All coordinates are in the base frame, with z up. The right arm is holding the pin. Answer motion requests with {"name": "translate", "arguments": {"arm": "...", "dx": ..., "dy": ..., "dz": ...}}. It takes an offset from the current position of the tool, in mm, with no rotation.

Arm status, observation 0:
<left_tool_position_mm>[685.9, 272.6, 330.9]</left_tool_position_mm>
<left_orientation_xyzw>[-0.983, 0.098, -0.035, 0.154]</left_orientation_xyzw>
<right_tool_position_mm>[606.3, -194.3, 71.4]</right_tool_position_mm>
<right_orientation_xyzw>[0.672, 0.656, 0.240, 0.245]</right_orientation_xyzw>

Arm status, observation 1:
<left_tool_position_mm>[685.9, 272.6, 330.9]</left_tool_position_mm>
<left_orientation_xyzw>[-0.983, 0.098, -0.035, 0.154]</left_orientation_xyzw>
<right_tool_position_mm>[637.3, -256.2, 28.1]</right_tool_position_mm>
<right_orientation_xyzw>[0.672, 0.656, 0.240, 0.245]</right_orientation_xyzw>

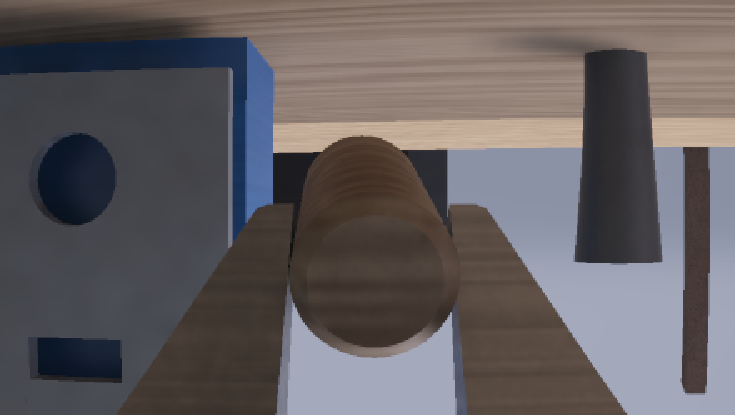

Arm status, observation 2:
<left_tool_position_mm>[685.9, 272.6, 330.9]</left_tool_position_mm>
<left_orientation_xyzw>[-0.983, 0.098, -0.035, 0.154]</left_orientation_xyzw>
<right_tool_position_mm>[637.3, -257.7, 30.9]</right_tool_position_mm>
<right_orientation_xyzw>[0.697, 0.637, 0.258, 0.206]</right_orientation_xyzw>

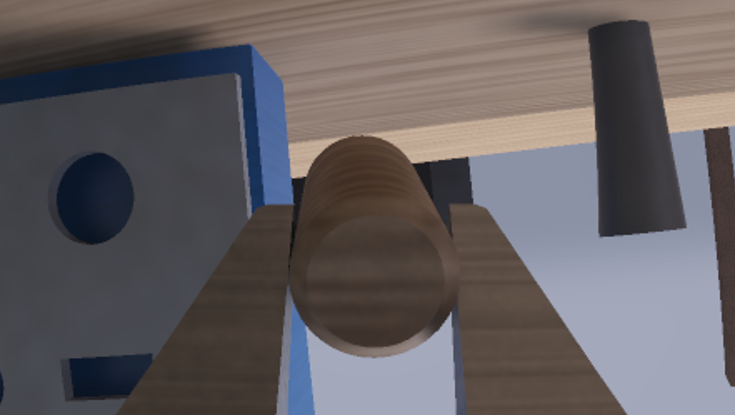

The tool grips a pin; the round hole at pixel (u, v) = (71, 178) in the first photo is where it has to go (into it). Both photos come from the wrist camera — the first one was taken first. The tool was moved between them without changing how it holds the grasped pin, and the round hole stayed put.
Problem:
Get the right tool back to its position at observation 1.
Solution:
{"name": "translate", "arguments": {"arm": "right", "dx": 0.0, "dy": 1.5, "dz": -2.8}}

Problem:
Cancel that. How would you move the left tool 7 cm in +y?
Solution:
{"name": "translate", "arguments": {"arm": "left", "dx": 0.0, "dy": 70.0, "dz": 0.0}}
